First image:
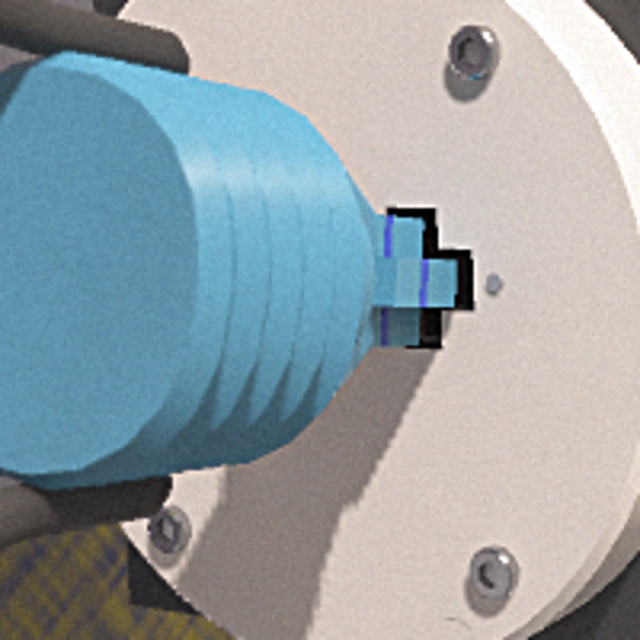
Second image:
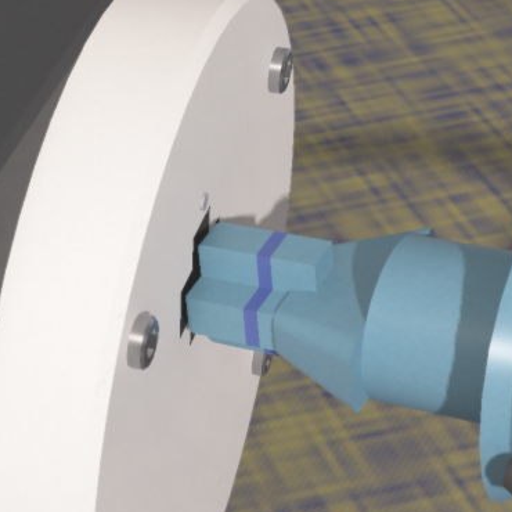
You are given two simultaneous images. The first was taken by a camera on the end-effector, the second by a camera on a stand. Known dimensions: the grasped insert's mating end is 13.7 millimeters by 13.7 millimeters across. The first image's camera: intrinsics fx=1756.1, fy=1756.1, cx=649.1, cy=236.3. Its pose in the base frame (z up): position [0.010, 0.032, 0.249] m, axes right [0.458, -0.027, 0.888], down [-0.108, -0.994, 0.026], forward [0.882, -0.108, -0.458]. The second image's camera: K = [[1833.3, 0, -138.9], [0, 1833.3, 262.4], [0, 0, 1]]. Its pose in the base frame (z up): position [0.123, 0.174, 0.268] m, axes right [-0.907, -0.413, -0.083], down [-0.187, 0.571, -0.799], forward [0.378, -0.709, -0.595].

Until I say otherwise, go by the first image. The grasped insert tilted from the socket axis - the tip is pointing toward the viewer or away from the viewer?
Away

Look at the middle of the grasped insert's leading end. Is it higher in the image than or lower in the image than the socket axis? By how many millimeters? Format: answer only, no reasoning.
0 mm

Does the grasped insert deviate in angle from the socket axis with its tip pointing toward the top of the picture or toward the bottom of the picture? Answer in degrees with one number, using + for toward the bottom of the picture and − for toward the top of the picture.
7

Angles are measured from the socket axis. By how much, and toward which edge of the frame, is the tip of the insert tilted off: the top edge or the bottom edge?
7° toward the bottom edge

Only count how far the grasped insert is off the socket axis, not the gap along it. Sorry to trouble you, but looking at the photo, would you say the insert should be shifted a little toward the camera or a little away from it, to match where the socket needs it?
toward

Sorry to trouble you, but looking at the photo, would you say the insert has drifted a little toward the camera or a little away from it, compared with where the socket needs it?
away

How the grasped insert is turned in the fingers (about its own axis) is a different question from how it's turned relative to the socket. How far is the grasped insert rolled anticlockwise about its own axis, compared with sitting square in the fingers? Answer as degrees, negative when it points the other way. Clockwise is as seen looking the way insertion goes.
0
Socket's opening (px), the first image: (413, 278)
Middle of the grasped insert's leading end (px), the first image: (402, 281)
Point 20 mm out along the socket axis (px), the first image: (298, 304)
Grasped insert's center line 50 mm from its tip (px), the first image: (111, 271)
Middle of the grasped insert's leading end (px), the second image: (211, 281)
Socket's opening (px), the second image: (199, 276)
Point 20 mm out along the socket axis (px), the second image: (374, 310)
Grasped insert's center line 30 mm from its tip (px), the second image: (470, 332)
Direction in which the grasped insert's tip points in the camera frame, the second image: [-0.82, -0.17, 0.55]
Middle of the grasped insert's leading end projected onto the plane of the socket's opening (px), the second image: (200, 279)
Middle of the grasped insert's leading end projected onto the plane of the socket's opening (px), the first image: (409, 280)
